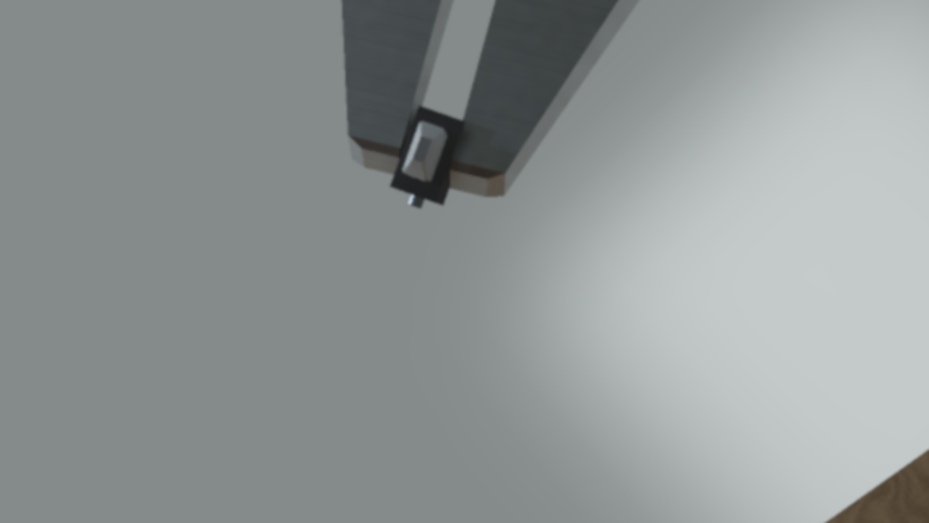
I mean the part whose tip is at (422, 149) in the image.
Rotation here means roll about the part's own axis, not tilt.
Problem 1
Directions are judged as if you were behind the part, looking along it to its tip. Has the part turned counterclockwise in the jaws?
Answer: Yes
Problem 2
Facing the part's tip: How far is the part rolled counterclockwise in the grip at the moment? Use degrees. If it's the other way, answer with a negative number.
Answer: -5.7
